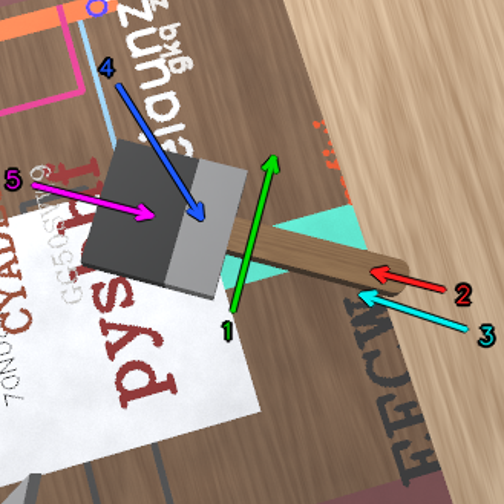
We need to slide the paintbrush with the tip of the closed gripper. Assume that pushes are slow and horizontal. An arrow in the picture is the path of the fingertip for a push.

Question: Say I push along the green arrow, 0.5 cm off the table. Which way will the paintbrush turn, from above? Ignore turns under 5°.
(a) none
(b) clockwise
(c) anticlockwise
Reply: c
